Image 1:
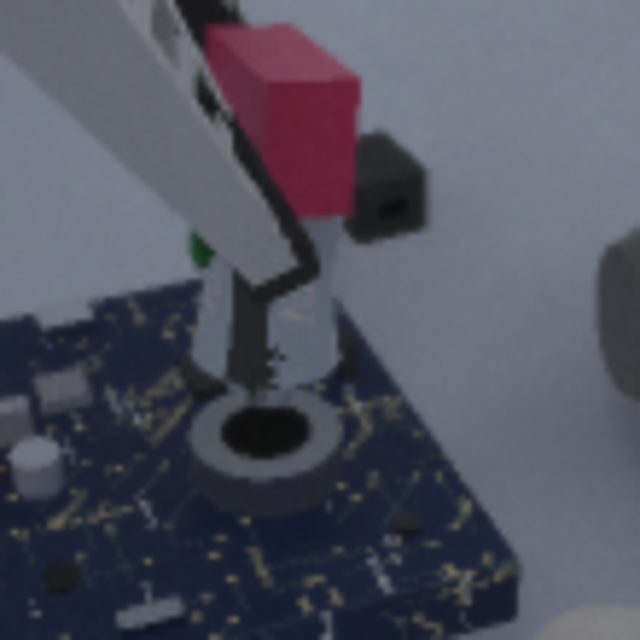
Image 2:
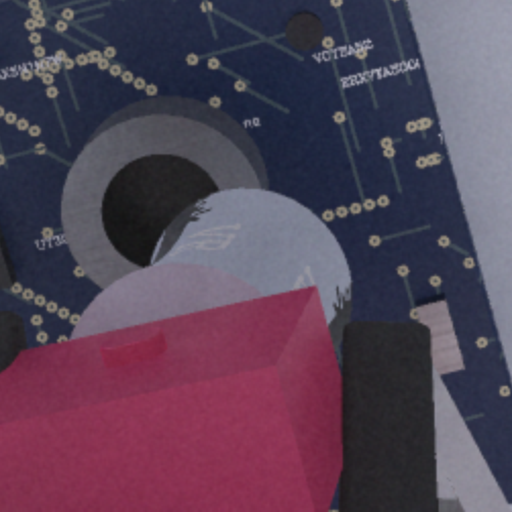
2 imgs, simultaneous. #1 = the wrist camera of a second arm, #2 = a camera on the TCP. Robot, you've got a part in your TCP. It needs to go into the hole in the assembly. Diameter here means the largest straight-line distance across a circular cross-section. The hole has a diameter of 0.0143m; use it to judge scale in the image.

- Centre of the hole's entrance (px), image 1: (266, 430)
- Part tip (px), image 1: (262, 395)
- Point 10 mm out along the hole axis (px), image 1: (262, 378)
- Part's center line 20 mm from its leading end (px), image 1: (269, 264)
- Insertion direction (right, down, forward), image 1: [0.04, 0.78, 0.63]
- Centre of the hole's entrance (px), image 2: (162, 213)
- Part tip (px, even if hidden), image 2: (262, 270)
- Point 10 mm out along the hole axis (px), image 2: (150, 246)
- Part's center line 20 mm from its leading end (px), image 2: (217, 339)
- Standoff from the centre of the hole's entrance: 16 mm
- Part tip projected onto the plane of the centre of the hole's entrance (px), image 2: (271, 214)
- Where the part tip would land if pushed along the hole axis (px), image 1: (268, 482)
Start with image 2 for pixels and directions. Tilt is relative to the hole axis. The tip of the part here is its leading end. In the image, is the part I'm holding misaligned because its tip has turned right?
Yes
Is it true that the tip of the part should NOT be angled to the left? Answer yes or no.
no
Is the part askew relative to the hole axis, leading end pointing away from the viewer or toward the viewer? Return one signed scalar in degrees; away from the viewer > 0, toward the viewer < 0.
+4
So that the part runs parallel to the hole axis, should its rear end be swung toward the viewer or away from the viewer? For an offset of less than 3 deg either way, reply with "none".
Away
